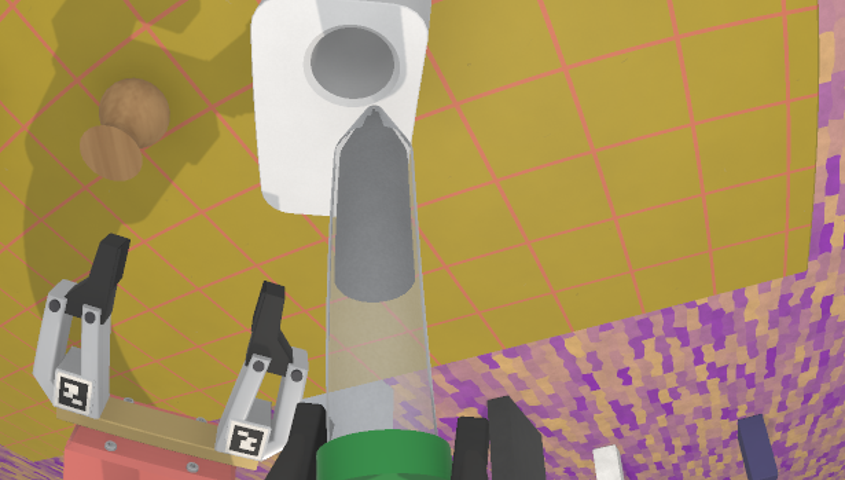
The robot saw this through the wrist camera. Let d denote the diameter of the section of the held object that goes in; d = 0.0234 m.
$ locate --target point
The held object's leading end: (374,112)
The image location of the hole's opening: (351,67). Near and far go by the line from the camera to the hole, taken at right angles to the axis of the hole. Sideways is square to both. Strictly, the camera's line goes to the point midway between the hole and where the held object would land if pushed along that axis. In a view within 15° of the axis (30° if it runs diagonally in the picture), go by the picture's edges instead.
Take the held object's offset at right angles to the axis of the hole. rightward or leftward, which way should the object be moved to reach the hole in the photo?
leftward
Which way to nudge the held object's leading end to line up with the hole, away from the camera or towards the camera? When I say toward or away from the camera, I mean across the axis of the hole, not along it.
Towards
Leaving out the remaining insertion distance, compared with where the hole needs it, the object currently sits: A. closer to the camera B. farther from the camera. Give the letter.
B
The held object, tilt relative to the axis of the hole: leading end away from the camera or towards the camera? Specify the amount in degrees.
Towards, 1°
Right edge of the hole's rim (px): (392,75)
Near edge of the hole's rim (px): (359,31)
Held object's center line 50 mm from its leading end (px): (373,230)
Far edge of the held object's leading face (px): (372,119)
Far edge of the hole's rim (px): (344,101)
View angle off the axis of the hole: 32°
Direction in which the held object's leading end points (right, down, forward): [-0.16, -0.84, 0.51]
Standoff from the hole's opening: 5.7 mm
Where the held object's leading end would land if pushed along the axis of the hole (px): (376,102)
